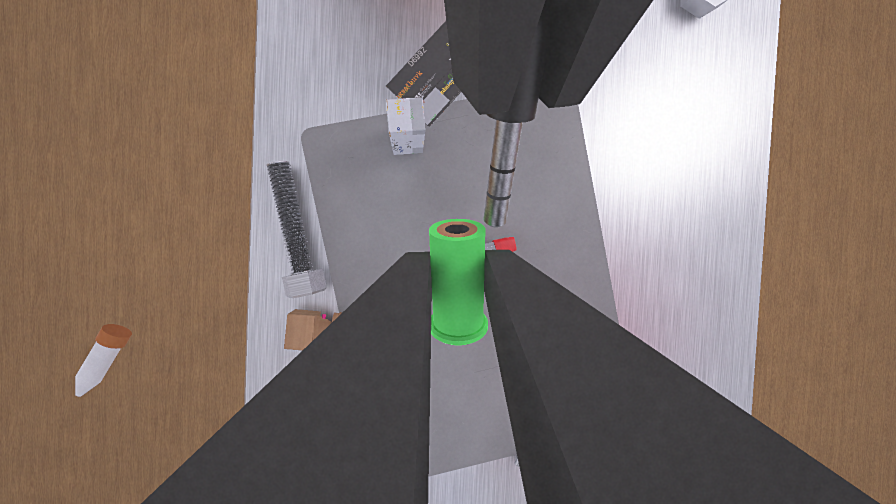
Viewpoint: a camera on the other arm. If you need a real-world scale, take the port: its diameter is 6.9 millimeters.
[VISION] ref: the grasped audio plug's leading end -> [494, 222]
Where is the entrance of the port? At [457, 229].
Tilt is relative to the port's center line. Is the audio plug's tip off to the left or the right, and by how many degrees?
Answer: The left, 5°

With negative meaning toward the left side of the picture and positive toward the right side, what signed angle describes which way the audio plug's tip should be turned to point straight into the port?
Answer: +5°

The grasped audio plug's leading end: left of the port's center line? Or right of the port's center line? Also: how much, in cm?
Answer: right, 1.0 cm

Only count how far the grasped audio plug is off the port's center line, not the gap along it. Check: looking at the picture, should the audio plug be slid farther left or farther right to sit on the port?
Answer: Farther left

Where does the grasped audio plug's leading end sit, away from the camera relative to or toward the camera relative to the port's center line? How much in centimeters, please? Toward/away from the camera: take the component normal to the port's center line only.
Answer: away, 0.1 cm

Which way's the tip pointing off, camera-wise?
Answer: Away from the camera.

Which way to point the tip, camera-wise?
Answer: Toward the camera.

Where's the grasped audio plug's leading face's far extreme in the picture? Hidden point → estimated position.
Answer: [494, 218]

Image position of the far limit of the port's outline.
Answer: [457, 224]

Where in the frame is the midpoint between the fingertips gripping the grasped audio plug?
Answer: [515, 98]

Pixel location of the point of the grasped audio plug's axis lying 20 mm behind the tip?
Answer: [504, 155]

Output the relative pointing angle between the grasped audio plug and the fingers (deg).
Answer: 13°

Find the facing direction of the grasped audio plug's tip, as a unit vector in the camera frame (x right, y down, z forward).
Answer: [-0.04, 0.79, 0.61]

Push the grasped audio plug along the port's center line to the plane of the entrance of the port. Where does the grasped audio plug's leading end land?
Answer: [494, 227]
